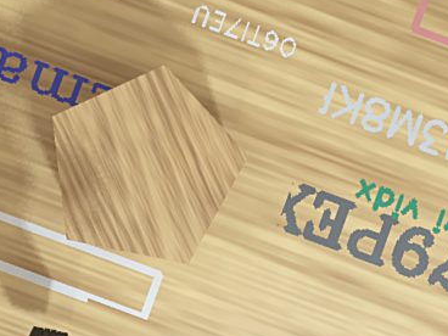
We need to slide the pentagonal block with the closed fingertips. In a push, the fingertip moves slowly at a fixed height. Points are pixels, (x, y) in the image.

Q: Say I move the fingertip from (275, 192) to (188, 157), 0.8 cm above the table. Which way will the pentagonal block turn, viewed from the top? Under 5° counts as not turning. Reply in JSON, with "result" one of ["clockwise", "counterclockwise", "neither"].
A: {"result": "counterclockwise"}
